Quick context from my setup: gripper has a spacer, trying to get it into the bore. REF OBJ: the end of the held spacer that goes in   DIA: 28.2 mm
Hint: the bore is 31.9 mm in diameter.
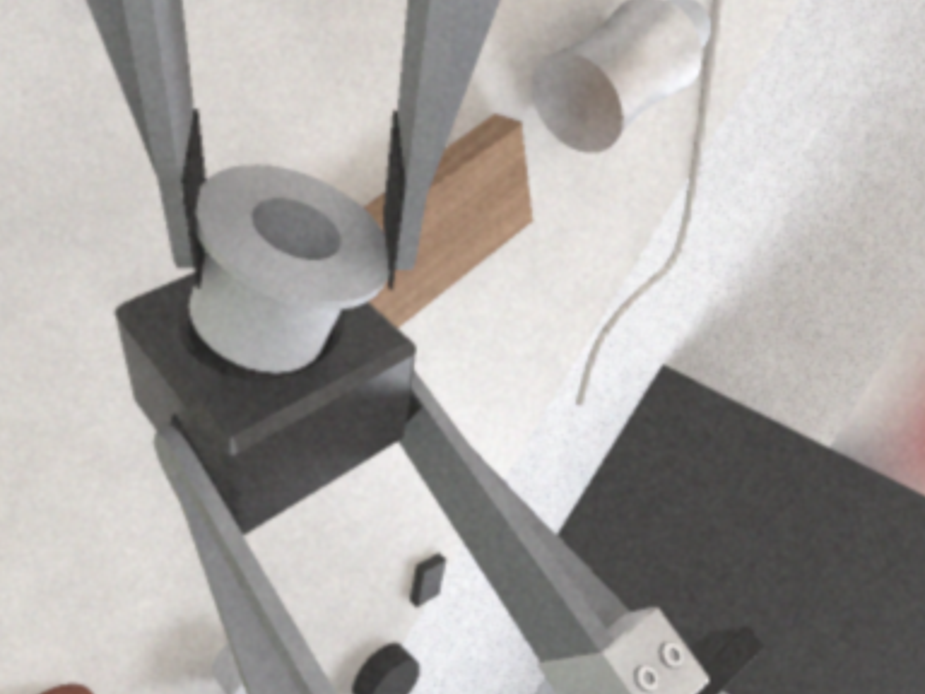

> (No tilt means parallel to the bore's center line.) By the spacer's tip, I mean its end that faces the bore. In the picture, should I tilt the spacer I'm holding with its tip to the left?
No
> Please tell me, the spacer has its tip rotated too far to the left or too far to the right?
Too far to the left.
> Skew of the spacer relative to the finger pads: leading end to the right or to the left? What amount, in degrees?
19° left
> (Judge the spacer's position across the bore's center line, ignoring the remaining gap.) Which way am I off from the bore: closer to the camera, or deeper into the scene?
Closer to the camera.
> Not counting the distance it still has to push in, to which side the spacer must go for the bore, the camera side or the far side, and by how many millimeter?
To the far side, 8.2 mm.
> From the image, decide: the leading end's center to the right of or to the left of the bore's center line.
left
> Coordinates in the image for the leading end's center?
(257, 318)
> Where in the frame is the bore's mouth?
(261, 317)
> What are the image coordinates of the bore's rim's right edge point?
(334, 313)
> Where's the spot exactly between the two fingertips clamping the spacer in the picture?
(295, 251)
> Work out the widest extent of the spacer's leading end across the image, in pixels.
139
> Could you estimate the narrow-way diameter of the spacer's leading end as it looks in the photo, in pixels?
92
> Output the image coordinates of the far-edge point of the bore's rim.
(259, 269)
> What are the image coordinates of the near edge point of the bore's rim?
(264, 372)
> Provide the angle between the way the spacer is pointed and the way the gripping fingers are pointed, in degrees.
20
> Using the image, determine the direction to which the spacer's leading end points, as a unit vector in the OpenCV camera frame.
[-0.34, 0.70, 0.63]
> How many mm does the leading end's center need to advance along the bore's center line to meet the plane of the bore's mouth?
7.7 mm
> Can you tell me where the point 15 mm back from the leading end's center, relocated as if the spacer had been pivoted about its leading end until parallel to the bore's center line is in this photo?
(254, 262)
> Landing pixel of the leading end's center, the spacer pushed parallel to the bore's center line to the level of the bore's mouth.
(259, 344)
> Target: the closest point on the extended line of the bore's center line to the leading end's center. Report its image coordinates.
(260, 291)
